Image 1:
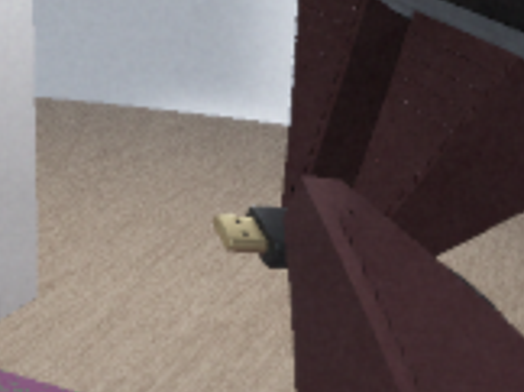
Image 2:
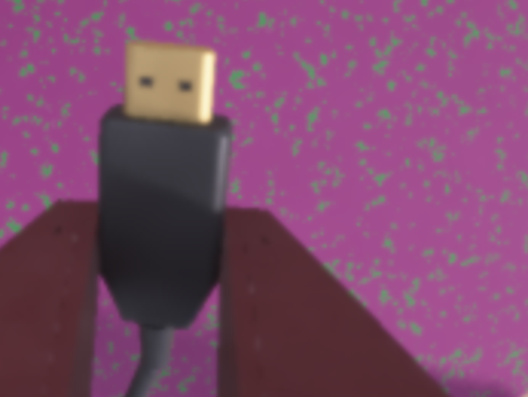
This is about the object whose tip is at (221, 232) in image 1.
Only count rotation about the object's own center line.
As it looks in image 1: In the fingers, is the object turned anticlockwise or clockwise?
clockwise
